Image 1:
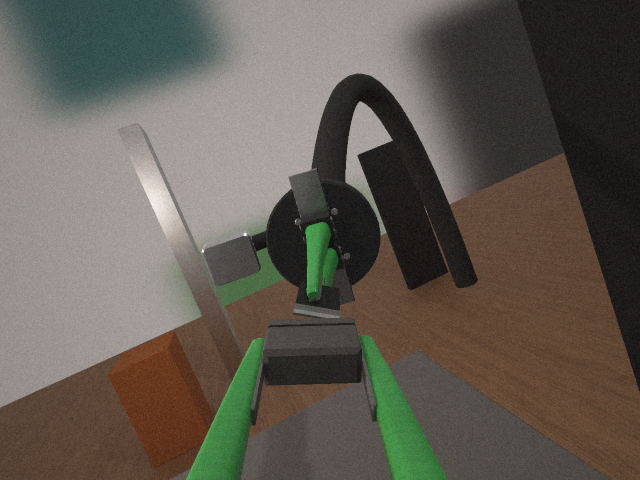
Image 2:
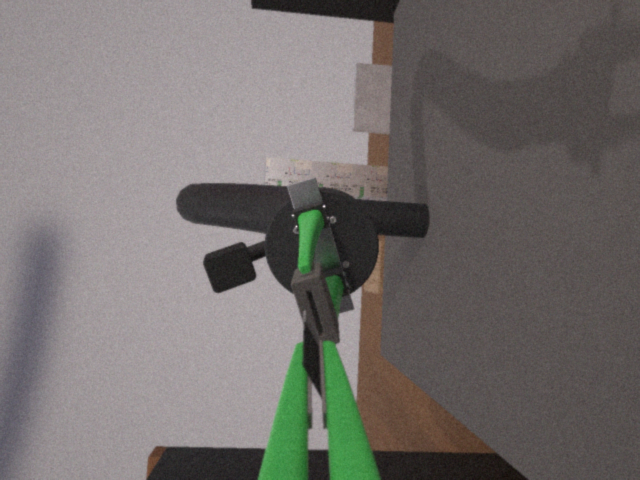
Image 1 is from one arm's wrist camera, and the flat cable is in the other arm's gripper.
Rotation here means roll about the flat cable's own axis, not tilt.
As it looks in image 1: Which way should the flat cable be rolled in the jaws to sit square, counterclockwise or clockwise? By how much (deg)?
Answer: 26° counterclockwise

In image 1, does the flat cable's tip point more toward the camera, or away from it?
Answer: toward
